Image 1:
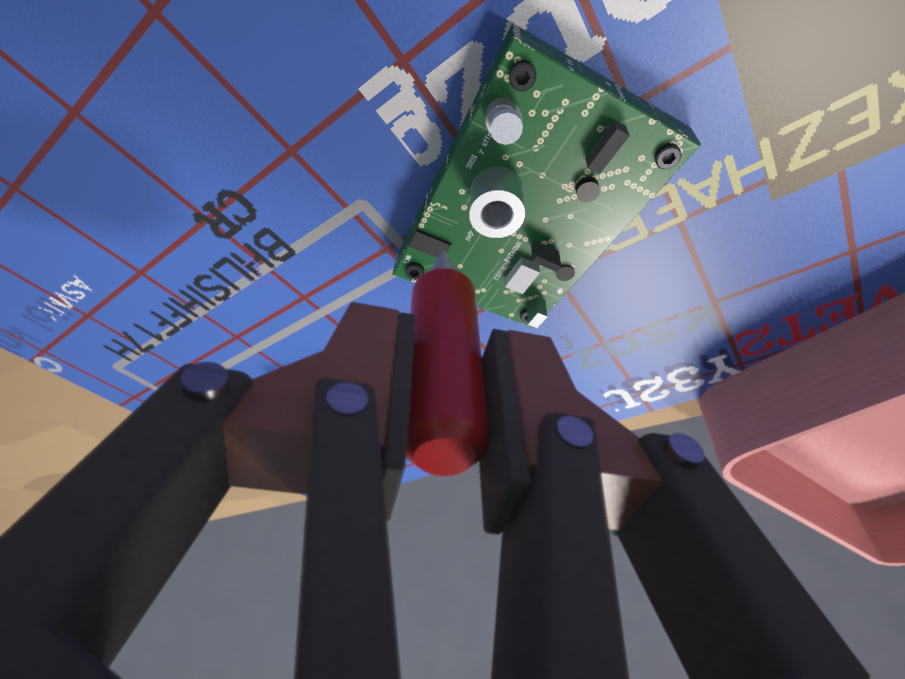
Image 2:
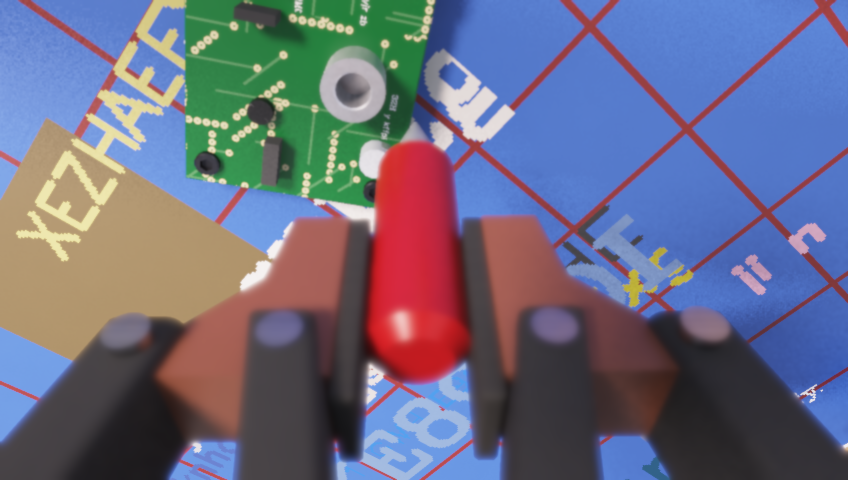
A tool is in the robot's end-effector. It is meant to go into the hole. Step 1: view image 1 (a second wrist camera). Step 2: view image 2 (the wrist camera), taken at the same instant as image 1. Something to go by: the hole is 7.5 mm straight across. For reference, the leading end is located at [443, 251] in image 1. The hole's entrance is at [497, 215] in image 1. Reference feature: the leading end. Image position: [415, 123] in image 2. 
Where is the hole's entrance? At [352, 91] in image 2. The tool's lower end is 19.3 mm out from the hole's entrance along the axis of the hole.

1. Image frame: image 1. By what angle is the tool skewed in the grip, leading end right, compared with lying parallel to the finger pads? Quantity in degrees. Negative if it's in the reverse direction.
0
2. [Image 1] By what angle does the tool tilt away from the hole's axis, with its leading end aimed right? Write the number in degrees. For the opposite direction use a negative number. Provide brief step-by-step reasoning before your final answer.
Leading end at [443, 251]
50 mm back along its center line: [444, 435]
If it were straight, that would be at [422, 463]
The difference has a component of 22.7 px right
At about 6.96 px/mm, that's 22.7 / 6.96 = 3.3 mm
Its tail end leans asin(3.3 / 50) = 4° that way, so its leading end points left
Answer: -4
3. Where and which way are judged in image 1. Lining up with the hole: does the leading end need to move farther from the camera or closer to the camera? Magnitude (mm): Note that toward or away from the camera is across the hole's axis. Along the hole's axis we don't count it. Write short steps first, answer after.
Image 1: leading end at [443, 251], hole at [497, 215]
Image 2: leading end at [415, 123], hole at [352, 91]
Let g be the gap along the axis, d the offset away from image 1's camera, and s the offset to the right in image 1
s ≈ -12.0 mm
In image 1 it looks 7.2 mm out along the axis: 0.56 g + 0.83 d + 0.07 s = 7.2
In image 2 it looks 3.0 mm out along the axis: 0.29 g - 0.84 d + 0.45 s = 3.0
Solving: g = 19.3 mm, d = -3.3 mm
Answer: Farther, 3.3 mm
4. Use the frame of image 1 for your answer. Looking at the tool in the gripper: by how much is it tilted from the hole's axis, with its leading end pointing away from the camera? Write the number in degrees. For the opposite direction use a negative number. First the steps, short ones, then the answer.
Leading end at [443, 251]
50 mm back along its center line: [444, 435]
If it were straight, that would be at [422, 463]
The difference has a component of 24.6 px closer to the camera
At about 3.45 px/mm, that's 24.6 / 3.45 = 7.1 mm
Its tail end leans asin(7.1 / 50) = 8° that way, so its leading end points farther from the camera
Answer: +8
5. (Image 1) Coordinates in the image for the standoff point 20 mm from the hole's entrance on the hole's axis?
[498, 267]
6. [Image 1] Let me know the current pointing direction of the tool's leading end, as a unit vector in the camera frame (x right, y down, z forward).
[-0.02, -0.65, 0.76]
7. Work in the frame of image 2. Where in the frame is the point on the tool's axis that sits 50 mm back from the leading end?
[417, 335]
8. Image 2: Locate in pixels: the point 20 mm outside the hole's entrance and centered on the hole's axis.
[346, 124]
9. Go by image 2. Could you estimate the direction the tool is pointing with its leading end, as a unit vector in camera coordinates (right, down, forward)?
[-0.02, -0.65, 0.76]
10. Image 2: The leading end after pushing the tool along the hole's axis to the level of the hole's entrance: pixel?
[412, 92]
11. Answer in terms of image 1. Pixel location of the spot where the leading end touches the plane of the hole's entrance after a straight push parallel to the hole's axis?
[448, 202]
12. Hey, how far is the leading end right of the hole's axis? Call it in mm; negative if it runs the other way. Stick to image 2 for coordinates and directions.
+12.4
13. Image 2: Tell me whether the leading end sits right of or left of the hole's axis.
Right
